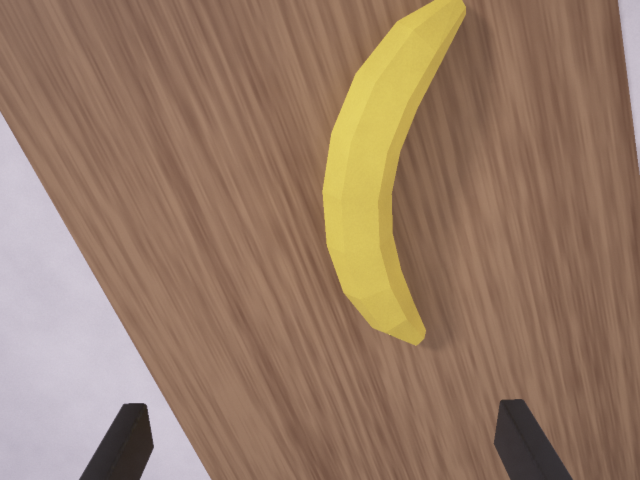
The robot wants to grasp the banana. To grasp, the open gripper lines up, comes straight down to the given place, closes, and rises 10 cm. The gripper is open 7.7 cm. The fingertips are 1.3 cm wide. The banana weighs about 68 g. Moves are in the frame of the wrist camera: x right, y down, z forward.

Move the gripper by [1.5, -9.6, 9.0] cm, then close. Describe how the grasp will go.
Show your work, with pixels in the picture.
Open fingertips: [265, 107] and [451, 105]
Their height above the table: 0.7 cm
Way in: clear.
The fingers overlap it by 1.8 cm from their tips.
Width at the pads: 3.3 cm
Once gripped, the pads press on it about 5° from head-on.
Weight: about 68 g
Center of mass: [376, 192], 3.7 cm horizontally from the middle of where it's gripped
The pads can hold that.
Answer: It's held firmly, and lifts cleanly.

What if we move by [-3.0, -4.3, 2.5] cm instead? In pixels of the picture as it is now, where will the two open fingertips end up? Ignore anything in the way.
[73, 234] and [352, 231]

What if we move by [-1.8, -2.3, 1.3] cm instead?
[96, 314] and [403, 310]
